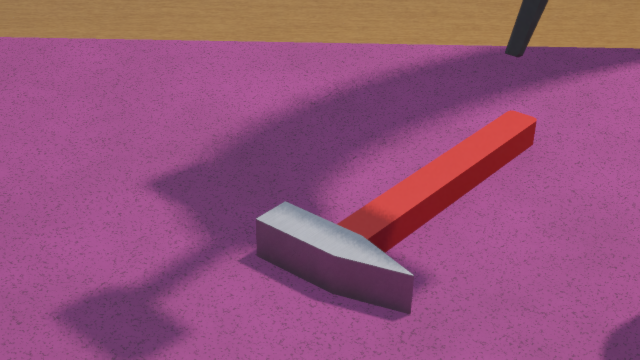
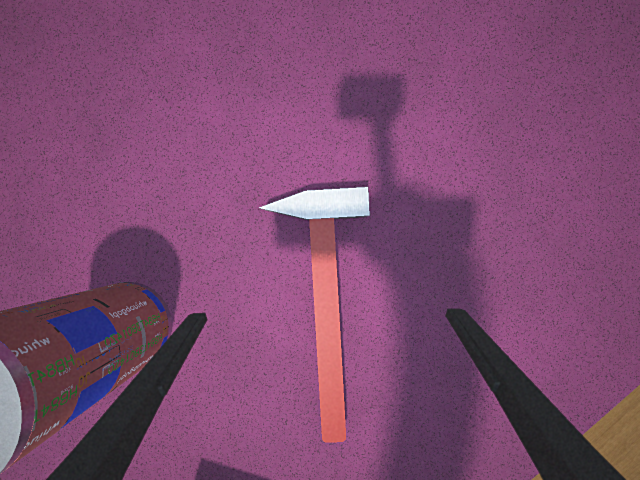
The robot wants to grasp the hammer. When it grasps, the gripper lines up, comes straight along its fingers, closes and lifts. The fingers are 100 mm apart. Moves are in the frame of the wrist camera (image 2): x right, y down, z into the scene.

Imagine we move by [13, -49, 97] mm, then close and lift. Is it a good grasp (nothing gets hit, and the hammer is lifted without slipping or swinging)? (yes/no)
yes

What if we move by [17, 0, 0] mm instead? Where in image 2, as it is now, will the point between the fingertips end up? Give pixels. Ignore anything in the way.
[365, 313]

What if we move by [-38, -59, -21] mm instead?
[214, 157]

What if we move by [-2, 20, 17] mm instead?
[321, 344]

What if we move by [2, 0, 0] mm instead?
[331, 313]
